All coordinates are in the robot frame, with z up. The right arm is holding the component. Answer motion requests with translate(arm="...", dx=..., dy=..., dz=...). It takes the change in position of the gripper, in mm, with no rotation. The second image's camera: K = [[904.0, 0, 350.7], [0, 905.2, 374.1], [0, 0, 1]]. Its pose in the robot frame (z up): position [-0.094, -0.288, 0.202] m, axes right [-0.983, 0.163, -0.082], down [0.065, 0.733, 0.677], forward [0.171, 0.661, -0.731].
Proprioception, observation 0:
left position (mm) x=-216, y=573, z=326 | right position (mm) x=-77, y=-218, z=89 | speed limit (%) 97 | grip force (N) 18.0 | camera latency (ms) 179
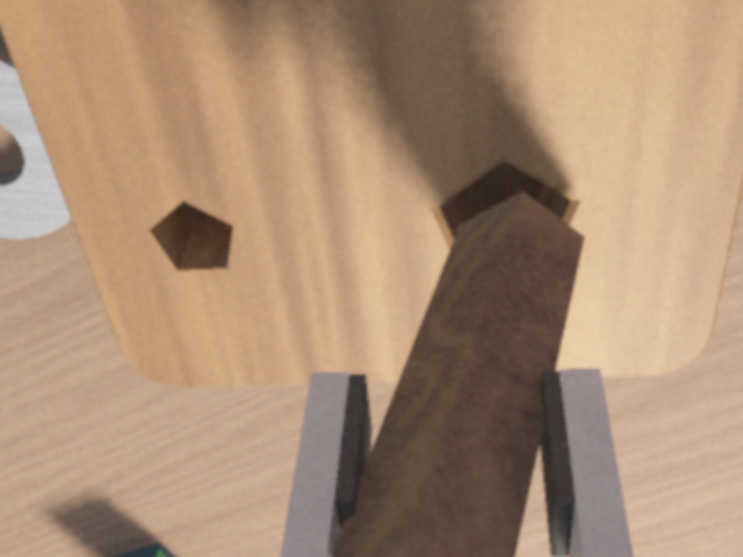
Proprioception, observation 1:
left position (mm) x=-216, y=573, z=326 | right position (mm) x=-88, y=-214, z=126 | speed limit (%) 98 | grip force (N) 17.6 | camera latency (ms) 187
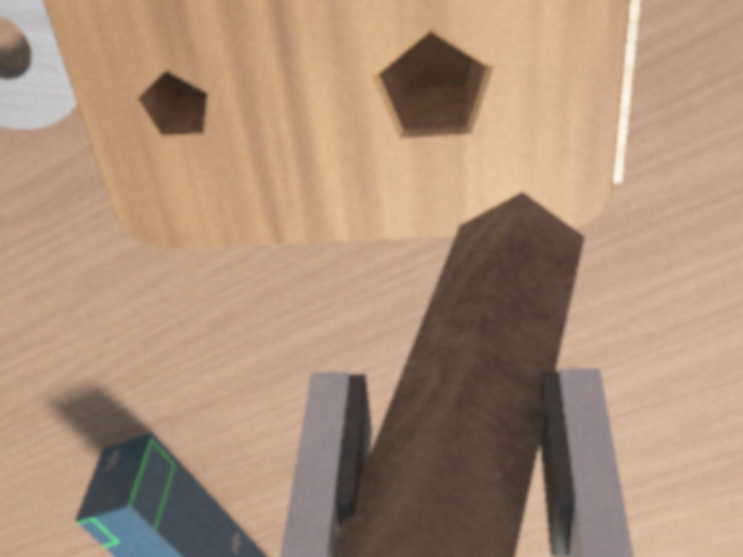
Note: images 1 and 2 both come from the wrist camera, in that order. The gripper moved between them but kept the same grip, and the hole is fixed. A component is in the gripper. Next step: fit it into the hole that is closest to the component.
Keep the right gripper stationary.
translate(arm="right", dx=0, dy=0, dz=0)
